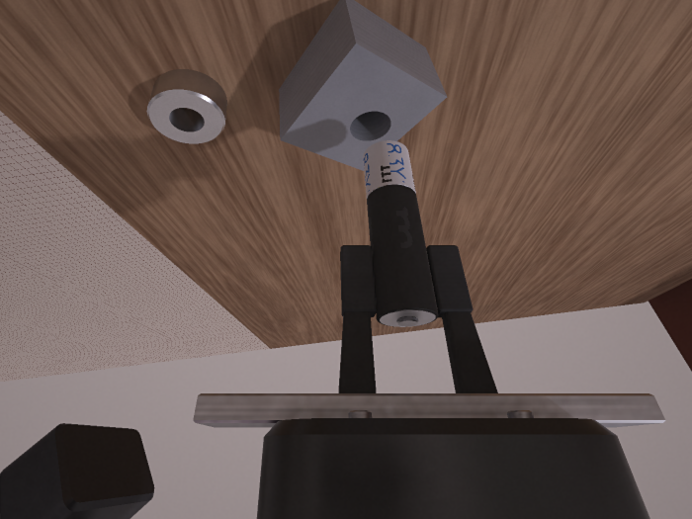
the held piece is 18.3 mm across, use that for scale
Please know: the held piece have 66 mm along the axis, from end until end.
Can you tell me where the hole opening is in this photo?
(370, 126)

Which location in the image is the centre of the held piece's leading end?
(385, 155)

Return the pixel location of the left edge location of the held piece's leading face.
(363, 159)

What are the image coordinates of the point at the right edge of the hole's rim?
(390, 121)

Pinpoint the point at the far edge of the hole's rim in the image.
(373, 140)

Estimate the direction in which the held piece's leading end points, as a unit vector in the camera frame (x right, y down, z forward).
[0.00, -0.80, 0.60]

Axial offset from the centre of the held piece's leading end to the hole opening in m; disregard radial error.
0.0231 m

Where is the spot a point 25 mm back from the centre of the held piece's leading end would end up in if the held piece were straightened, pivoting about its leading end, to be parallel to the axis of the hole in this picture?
(398, 207)

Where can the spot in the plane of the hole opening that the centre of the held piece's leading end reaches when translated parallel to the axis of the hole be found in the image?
(375, 115)

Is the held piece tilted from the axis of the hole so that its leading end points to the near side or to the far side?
far side

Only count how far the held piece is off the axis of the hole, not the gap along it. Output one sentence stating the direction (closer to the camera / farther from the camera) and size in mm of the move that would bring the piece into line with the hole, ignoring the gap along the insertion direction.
Move it 5.9 mm farther from the camera.
